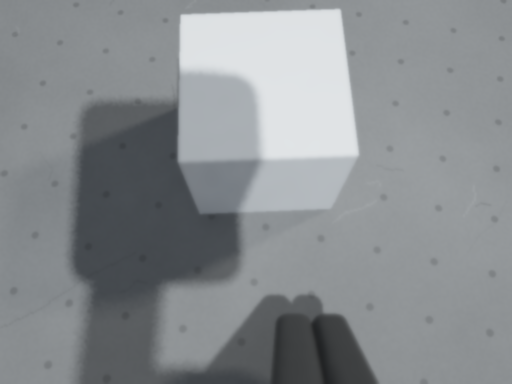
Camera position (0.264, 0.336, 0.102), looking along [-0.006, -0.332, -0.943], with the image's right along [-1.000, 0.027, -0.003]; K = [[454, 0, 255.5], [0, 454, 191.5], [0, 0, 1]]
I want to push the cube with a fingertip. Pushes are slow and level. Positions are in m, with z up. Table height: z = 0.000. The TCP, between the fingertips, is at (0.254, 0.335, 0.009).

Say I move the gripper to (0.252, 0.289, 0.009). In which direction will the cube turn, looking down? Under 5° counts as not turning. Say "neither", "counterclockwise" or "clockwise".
counterclockwise
